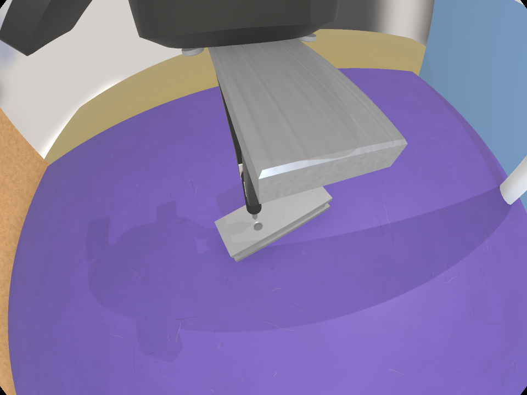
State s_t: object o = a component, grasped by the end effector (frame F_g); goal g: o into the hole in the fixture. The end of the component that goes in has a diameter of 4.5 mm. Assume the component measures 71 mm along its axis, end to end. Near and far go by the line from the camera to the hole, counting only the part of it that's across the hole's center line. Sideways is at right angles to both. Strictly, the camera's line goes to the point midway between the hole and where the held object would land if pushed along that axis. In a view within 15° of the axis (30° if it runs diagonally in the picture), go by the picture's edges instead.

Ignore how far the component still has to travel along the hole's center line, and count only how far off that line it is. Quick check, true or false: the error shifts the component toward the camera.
False
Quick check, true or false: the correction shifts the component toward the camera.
True
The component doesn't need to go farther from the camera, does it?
No, it doesn't.
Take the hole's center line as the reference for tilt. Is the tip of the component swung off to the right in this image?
No.
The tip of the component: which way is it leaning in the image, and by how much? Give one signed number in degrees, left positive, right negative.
6°
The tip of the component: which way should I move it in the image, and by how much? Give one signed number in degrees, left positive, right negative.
-6°
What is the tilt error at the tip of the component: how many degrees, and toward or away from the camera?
6° away from the camera
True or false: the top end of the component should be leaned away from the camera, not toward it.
True
